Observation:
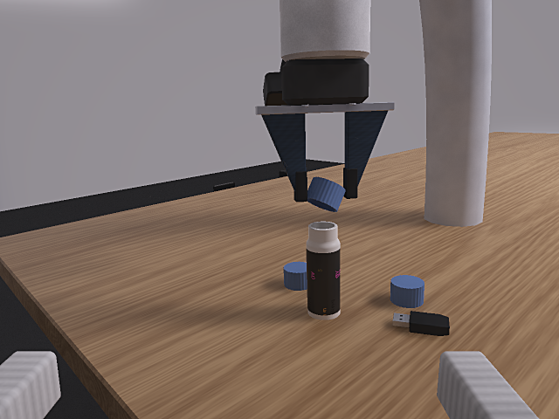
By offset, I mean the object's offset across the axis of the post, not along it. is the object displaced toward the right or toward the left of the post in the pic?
toward the left

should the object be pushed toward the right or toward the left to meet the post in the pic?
toward the right

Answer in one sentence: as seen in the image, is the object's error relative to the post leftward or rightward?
Its error is leftward.

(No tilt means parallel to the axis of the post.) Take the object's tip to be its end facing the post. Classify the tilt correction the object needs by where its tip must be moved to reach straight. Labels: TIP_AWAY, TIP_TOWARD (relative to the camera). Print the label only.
TIP_AWAY

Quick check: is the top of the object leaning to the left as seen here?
No.
